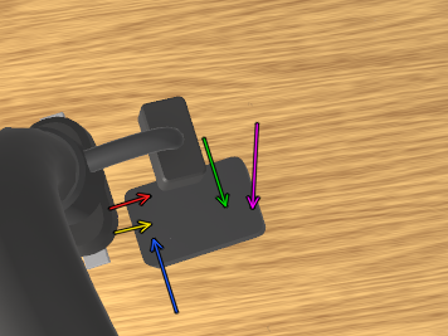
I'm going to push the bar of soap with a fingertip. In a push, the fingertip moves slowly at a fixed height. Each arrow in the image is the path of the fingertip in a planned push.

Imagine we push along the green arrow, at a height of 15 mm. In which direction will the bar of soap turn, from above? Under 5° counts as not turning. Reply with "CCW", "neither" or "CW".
CW
